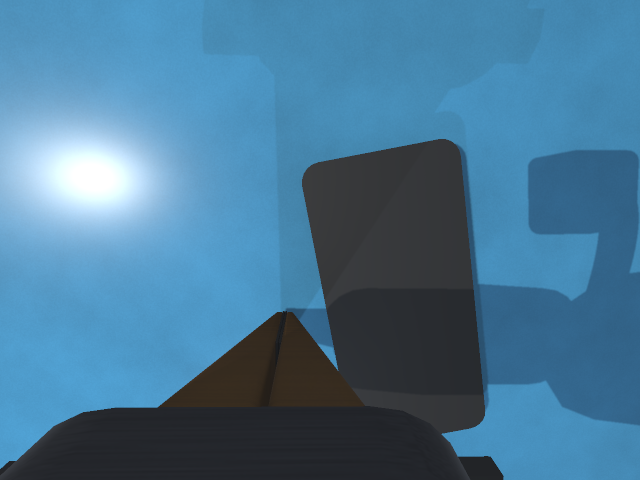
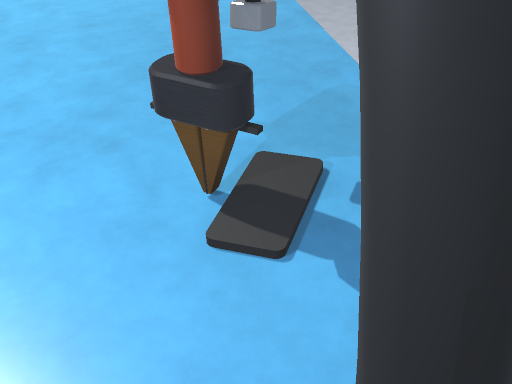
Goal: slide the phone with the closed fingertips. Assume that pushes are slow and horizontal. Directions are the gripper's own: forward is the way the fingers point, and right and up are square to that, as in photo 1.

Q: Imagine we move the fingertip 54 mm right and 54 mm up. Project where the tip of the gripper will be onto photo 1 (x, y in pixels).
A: (397, 220)

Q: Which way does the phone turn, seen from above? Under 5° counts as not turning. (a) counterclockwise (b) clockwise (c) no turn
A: b
